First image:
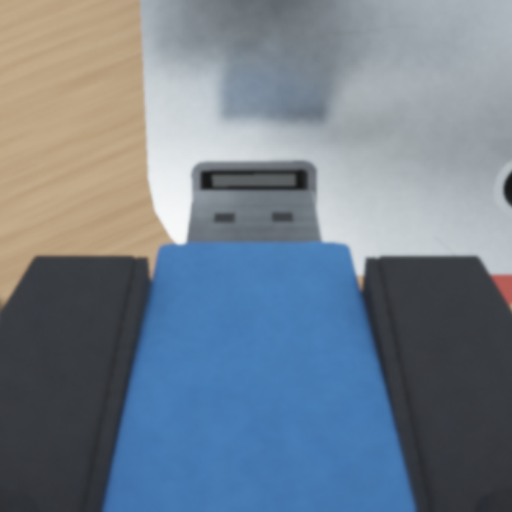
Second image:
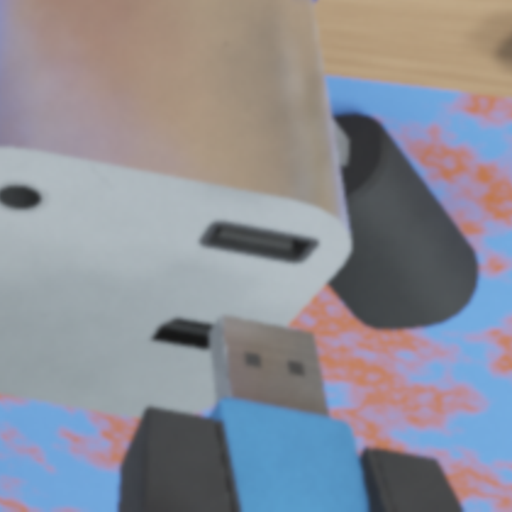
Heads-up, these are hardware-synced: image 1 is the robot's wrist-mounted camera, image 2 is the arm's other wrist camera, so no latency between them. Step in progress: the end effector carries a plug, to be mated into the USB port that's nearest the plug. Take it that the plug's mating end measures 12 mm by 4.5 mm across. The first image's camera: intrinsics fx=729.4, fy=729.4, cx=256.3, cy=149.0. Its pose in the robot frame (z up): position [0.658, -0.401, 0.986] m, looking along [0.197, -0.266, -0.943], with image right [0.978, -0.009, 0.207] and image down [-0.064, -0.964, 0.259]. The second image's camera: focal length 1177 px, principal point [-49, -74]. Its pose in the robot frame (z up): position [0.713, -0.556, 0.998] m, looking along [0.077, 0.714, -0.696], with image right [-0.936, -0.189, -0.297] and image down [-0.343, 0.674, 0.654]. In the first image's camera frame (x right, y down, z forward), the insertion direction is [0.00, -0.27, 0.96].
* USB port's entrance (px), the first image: [254, 189]
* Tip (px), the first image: [253, 209]
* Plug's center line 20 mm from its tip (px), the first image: [255, 337]
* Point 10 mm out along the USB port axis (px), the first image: [253, 221]
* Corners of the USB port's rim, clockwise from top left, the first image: [199, 170], [307, 169], [307, 209], [201, 210]
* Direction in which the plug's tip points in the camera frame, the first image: [-0.01, -0.40, 0.92]
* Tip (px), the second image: [261, 332]
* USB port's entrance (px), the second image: [258, 242]
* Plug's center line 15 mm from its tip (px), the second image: [278, 449]
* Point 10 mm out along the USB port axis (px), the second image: [265, 315]
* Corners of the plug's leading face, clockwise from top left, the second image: [220, 312], [315, 331], [300, 351], [207, 332]
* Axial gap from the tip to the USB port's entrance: 11 mm
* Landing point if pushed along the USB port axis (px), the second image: [253, 249]
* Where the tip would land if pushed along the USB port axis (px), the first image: [253, 175]
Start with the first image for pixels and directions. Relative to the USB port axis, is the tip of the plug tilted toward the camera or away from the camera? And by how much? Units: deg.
8° toward
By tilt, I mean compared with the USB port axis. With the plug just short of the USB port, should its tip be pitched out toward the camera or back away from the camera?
Back away from the camera
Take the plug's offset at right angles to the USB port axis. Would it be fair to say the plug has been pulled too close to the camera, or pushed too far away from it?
pulled
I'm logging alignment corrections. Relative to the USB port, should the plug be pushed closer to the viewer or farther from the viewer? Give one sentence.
It should be pushed farther from the viewer.
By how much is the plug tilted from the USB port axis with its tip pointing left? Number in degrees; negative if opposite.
+1
